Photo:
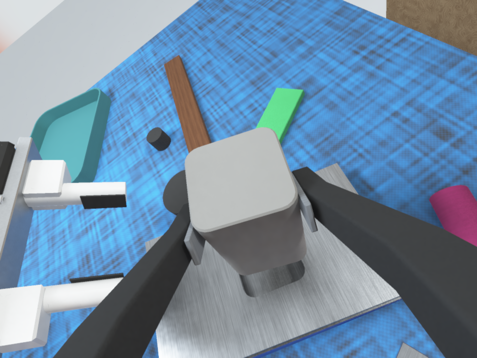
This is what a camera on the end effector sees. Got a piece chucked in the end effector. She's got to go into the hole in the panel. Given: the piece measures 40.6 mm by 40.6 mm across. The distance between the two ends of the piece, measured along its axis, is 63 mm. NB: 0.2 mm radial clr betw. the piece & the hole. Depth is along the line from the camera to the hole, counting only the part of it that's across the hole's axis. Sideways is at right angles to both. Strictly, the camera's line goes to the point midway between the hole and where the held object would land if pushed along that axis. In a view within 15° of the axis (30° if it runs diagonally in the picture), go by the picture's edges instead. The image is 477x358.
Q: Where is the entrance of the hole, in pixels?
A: (266, 257)
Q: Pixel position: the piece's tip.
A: (263, 233)
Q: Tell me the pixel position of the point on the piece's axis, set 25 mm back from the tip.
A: (254, 215)
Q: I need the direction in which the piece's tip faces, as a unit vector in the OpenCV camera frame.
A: [0.25, 0.53, 0.81]
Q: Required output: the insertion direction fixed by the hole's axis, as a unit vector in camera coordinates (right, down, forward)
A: [0.25, 0.53, 0.81]
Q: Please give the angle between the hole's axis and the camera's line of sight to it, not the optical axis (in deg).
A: 19
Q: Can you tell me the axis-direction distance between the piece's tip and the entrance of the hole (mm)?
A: 32.9
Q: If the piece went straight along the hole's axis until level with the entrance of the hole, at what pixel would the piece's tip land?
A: (272, 252)
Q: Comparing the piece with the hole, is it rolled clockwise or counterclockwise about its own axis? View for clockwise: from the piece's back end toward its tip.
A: clockwise
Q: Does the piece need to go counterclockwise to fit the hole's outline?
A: Yes
